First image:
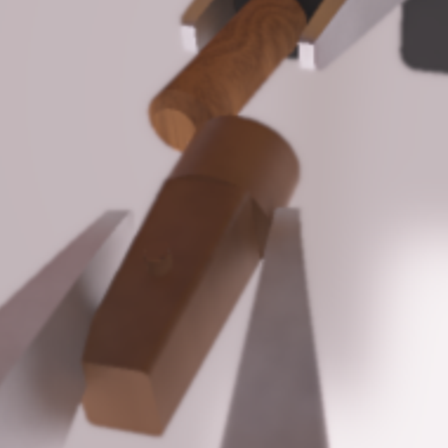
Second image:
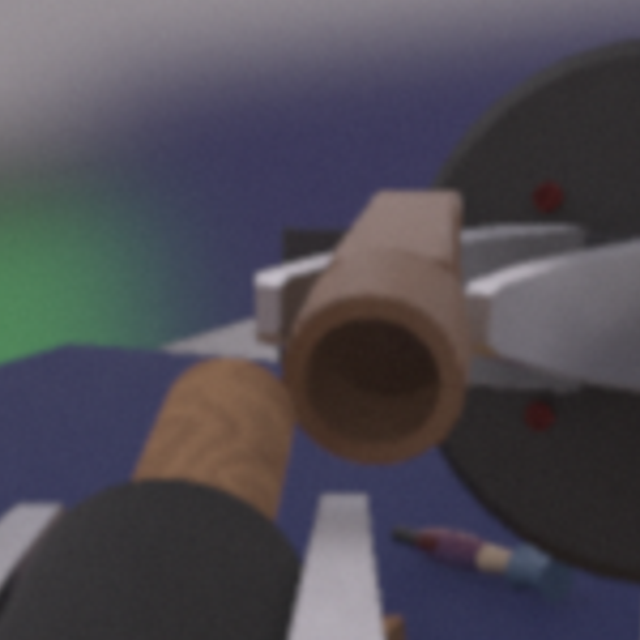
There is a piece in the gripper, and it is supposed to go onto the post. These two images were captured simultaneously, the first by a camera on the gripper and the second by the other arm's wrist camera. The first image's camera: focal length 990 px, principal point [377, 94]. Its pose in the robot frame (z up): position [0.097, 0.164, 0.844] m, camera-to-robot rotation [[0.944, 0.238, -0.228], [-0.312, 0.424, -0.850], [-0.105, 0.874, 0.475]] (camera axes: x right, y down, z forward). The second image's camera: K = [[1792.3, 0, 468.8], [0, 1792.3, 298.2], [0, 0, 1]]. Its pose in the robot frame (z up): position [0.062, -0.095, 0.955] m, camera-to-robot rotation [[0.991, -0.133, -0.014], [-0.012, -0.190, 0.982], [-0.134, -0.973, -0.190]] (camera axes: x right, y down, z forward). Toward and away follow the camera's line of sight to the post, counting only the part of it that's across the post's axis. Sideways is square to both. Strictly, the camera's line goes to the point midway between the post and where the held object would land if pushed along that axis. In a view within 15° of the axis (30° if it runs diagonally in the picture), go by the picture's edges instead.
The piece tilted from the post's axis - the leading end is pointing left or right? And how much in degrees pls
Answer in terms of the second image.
left, 4.5°
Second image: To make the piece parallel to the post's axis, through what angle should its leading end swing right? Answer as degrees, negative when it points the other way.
4.5
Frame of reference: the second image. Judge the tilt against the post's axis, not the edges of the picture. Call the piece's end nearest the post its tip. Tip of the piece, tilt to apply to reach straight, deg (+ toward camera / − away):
4.7°
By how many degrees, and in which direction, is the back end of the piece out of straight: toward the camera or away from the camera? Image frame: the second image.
4.7°, toward the camera
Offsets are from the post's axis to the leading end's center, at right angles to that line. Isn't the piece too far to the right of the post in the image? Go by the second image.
Yes
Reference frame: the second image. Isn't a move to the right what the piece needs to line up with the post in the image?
No
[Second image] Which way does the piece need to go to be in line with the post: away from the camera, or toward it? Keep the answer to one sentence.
It needs to go away from the camera.
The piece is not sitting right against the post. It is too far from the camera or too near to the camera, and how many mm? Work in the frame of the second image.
Too near to the camera, by 4.4 mm.
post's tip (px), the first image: [174, 130]
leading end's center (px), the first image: [245, 161]
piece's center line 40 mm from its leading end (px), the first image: [122, 389]
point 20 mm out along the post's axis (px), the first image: [98, 212]
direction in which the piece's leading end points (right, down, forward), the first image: [0.23, -0.56, 0.80]
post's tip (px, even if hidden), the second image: [231, 411]
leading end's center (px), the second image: [372, 381]
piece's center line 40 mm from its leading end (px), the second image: [417, 243]
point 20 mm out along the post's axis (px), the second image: [253, 342]
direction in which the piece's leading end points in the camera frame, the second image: [-0.07, 0.33, -0.94]
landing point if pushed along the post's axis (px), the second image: [371, 389]
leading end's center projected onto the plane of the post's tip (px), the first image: [252, 152]
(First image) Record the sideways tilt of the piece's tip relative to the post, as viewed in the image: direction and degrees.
Left, 6.5°
